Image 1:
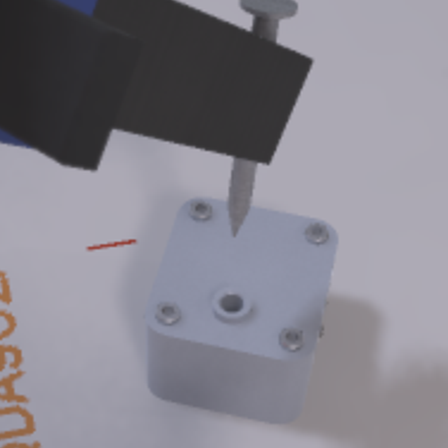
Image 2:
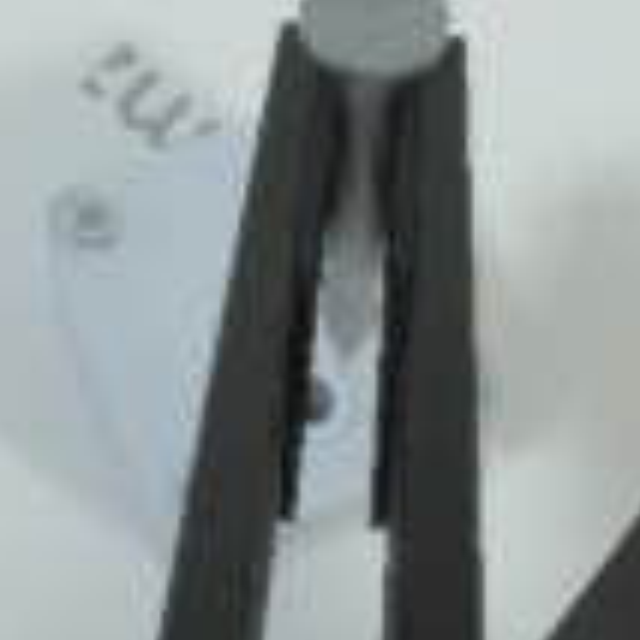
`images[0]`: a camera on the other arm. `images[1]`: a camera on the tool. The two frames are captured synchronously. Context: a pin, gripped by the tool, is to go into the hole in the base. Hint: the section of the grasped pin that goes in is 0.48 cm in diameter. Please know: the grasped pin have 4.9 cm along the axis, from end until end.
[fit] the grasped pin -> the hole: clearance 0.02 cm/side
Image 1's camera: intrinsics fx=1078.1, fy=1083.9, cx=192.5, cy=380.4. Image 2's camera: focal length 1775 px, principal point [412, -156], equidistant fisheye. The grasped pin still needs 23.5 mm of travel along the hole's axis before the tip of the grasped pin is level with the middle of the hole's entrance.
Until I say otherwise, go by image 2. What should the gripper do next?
Tilt the pin's tail end 7 deg right and 16 deg down in the image, pivoting on its tip. Shift the pin 1 mm up in the image. Then push it straight in.
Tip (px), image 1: [234, 236]
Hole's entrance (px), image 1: [232, 302]
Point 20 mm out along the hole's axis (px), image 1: [236, 244]
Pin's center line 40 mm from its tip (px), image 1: [261, 51]
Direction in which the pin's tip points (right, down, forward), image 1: [-0.10, 0.77, 0.63]
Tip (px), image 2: [345, 360]
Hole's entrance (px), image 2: [309, 399]
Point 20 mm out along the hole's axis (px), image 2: [340, 356]
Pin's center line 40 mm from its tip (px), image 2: [368, 93]
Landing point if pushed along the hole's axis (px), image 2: [308, 410]
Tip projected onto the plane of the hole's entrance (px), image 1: [228, 305]
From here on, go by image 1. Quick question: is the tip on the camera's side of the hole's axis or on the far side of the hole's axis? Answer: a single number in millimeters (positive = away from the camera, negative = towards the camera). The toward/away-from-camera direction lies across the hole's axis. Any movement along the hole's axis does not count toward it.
-1
